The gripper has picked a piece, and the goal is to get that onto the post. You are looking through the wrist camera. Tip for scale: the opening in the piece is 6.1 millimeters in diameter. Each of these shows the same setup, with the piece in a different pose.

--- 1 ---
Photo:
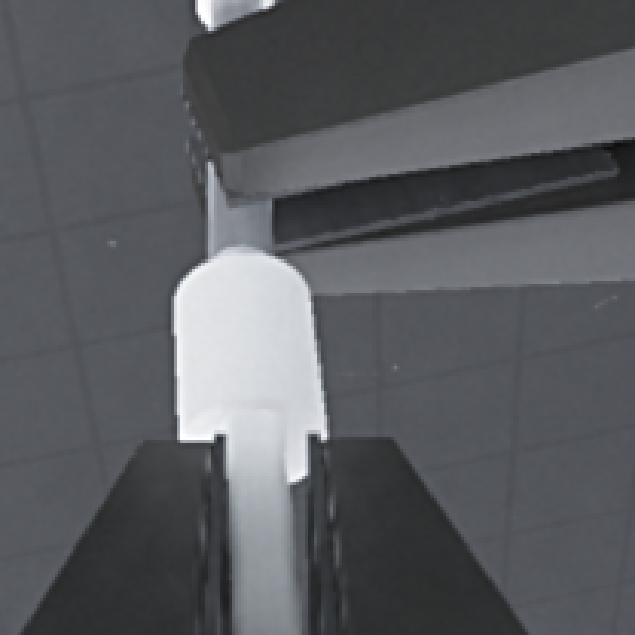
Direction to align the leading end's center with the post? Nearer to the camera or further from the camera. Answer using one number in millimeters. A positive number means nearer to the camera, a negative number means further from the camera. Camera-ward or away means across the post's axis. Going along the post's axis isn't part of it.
0
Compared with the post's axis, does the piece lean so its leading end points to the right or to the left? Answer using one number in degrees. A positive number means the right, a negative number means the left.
-2
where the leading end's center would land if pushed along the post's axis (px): [241, 269]
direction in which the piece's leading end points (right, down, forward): [0.00, -0.71, 0.71]

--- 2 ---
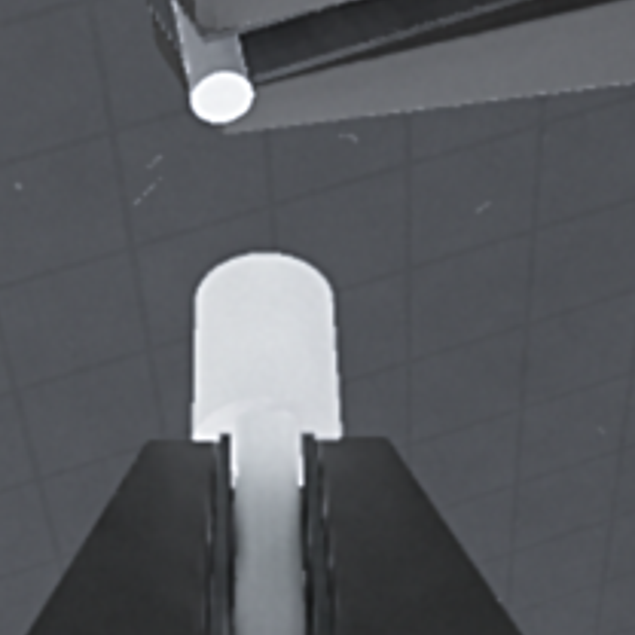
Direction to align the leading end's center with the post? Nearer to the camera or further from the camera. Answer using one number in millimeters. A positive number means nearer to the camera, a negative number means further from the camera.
3
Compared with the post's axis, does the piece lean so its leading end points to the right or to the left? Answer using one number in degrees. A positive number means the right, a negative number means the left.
8
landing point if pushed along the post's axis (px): [224, 122]
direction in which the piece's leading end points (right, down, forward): [0.05, -0.70, 0.71]

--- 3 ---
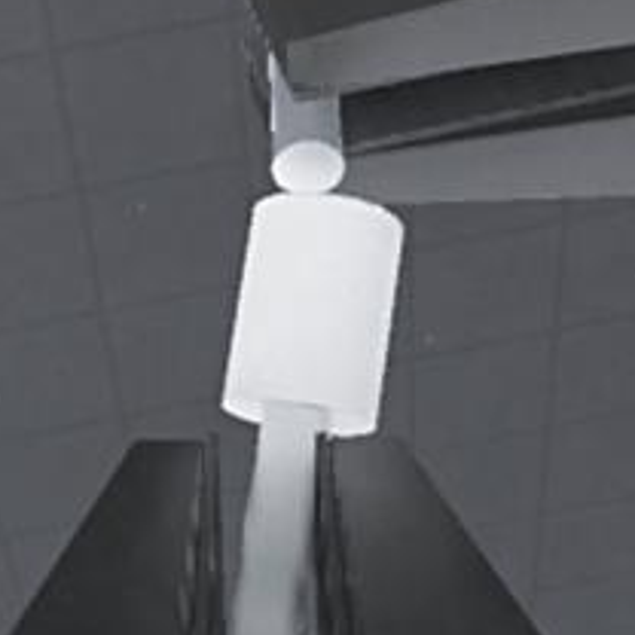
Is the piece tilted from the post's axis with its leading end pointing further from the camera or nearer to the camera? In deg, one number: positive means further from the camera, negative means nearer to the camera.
-30
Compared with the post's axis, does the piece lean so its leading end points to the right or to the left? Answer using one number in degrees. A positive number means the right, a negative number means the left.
11
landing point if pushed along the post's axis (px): [325, 167]
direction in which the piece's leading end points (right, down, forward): [0.18, -0.95, 0.24]

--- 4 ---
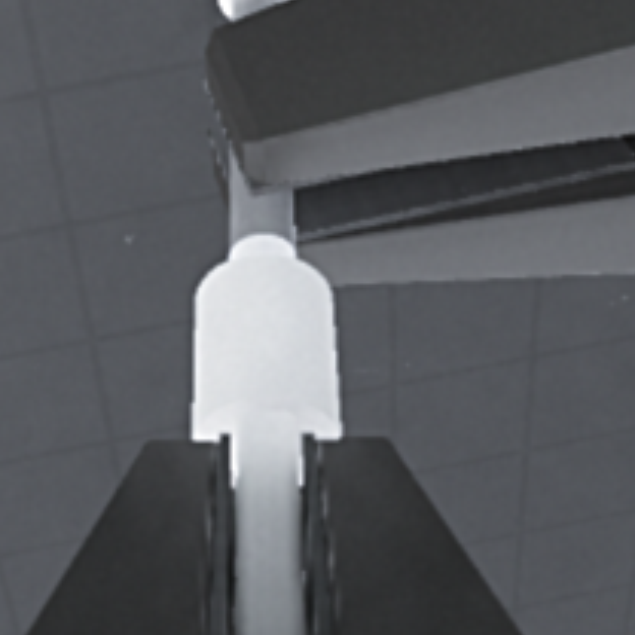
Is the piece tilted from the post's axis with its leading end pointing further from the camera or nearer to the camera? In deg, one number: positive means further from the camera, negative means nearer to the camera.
0
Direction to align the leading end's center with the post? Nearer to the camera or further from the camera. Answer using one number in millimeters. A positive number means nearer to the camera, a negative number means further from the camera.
0
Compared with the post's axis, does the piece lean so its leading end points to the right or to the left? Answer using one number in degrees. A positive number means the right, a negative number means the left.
0
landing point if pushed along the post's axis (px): [263, 258]
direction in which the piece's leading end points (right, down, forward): [0.05, -0.70, 0.71]
